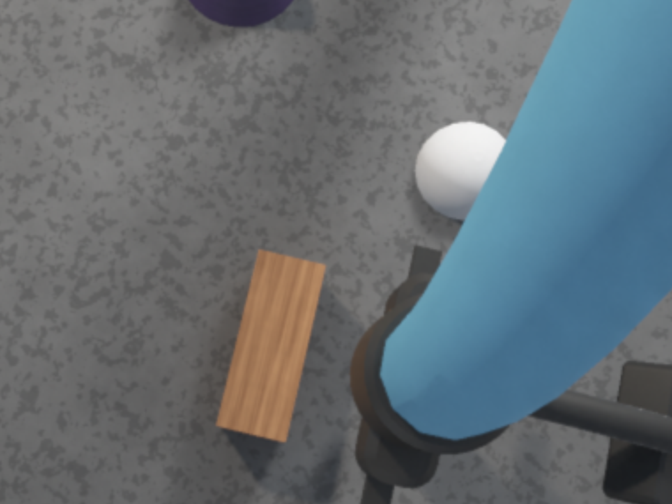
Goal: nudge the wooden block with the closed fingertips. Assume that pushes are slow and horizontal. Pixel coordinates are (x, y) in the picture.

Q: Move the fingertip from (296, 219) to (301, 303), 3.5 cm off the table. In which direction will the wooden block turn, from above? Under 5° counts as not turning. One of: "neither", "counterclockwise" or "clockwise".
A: clockwise
